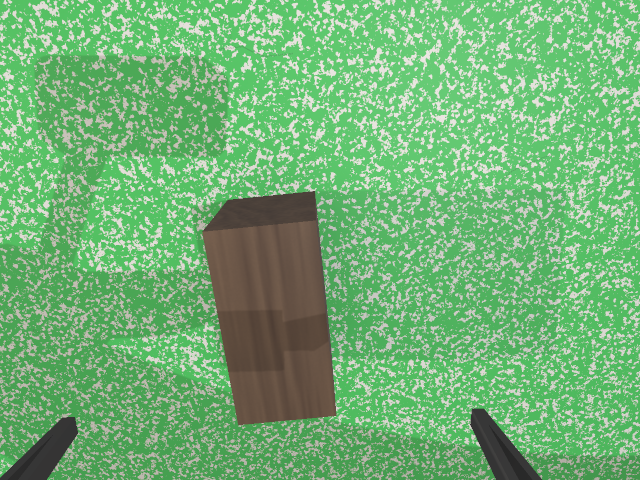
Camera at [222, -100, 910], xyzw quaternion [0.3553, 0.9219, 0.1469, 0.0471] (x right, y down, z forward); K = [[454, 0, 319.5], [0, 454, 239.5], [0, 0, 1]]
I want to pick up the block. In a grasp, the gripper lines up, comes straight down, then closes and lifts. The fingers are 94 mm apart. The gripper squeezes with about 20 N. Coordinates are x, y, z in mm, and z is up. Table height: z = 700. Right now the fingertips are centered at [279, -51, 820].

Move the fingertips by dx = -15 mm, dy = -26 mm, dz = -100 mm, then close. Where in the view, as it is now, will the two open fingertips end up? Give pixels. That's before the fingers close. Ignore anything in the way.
[166, 205] and [385, 202]

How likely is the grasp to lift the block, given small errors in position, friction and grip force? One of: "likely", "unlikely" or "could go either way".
could go either way
